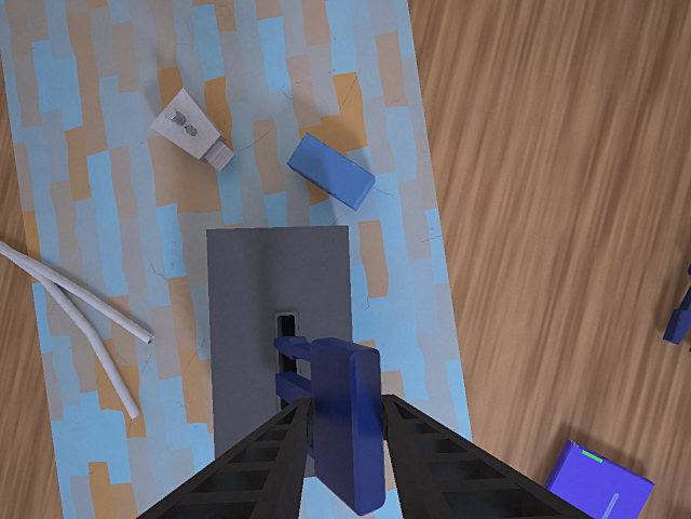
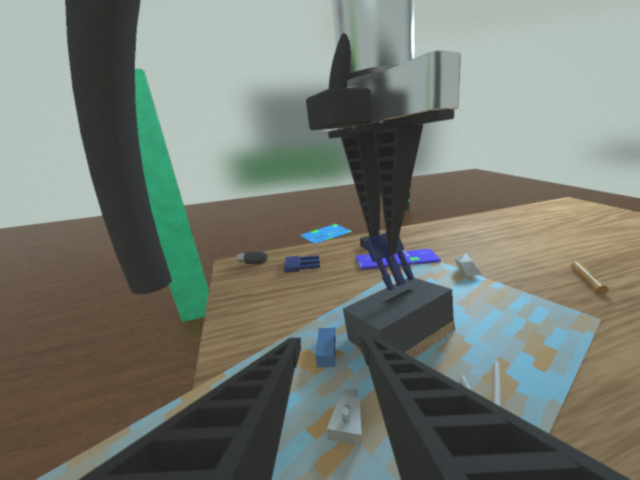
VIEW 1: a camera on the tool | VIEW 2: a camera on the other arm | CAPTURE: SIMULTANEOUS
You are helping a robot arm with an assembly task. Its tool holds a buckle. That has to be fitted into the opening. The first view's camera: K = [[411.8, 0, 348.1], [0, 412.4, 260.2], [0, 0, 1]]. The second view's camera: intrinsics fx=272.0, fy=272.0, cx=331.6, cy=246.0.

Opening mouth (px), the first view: (287, 362)
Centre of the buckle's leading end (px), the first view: (283, 382)
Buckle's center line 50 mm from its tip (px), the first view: (364, 428)
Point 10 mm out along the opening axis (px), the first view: (286, 369)
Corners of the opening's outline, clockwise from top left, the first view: (276, 315), (294, 314), (298, 409), (280, 410)
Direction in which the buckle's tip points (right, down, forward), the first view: [-0.53, 0.03, 0.85]
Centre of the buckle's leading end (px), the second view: (401, 284)
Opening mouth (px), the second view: (398, 296)
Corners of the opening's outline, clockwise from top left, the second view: (383, 301), (408, 288), (413, 290), (388, 303)
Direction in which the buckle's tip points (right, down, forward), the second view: [0.38, 0.92, -0.12]
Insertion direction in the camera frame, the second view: [0.16, 0.95, 0.26]
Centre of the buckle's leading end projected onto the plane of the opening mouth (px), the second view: (402, 294)
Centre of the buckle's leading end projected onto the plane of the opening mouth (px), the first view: (284, 373)
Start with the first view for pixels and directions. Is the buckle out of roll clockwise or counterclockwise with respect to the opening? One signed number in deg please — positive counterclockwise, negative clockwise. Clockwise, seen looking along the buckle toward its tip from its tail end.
0
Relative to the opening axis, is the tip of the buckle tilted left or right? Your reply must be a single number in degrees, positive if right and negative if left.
-25
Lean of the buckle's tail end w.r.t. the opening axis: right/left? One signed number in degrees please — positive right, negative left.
+25
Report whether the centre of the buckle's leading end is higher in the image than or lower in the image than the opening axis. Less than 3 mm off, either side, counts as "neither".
Lower
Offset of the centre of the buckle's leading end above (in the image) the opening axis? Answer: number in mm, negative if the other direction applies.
-4
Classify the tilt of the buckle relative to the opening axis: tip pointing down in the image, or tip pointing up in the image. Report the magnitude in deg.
Down, 1 degree
